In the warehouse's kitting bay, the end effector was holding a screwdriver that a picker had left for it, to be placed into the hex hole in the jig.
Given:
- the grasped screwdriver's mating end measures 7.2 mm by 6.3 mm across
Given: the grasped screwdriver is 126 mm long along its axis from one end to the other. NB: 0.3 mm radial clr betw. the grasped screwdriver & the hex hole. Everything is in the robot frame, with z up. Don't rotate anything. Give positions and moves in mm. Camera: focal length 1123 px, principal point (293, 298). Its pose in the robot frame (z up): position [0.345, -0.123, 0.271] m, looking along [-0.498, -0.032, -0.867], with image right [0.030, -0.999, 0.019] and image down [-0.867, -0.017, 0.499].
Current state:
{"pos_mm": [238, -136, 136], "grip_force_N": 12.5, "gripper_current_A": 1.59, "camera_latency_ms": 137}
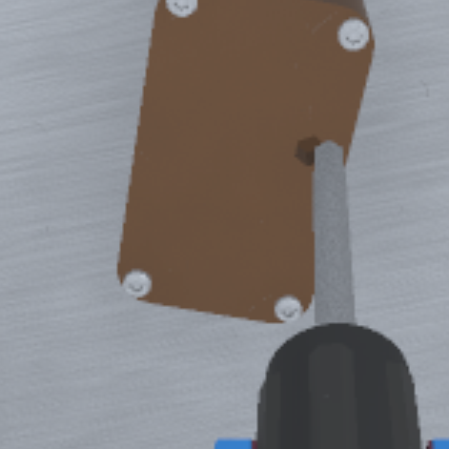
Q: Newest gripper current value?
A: 1.59 A
